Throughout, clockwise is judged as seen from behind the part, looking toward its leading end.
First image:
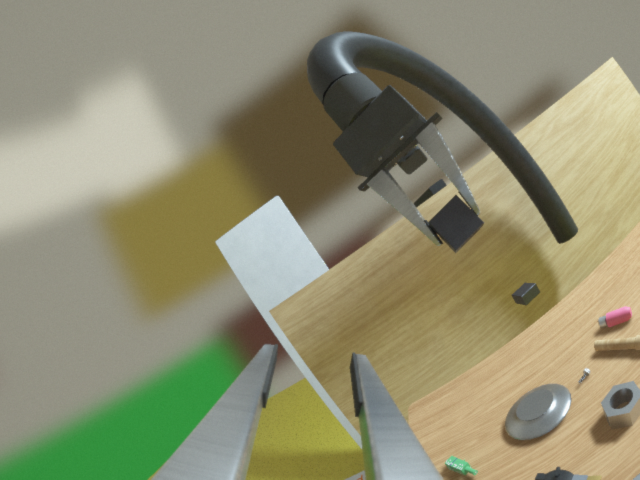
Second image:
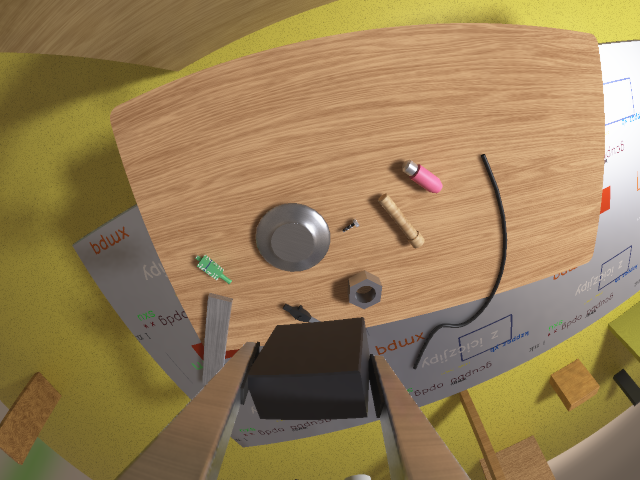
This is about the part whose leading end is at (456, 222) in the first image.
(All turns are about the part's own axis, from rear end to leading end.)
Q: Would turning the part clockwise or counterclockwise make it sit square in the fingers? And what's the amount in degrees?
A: 9° counterclockwise
